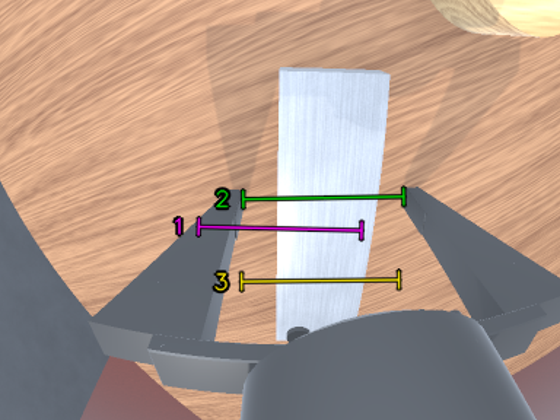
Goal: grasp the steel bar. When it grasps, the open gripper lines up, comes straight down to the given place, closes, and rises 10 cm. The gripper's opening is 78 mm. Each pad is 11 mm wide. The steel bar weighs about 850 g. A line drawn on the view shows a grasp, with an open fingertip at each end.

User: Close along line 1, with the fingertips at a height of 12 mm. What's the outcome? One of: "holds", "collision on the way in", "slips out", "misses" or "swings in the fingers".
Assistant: collision on the way in
